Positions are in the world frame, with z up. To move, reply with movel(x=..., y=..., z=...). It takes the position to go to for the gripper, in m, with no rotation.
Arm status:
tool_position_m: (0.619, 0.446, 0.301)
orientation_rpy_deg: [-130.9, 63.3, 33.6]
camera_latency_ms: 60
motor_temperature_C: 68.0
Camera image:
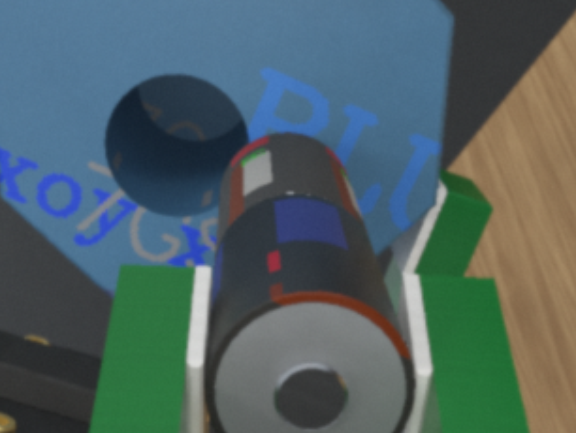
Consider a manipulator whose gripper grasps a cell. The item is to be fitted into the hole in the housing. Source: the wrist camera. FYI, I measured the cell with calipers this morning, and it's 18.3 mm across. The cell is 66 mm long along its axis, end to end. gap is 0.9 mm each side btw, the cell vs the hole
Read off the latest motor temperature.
68.0 C
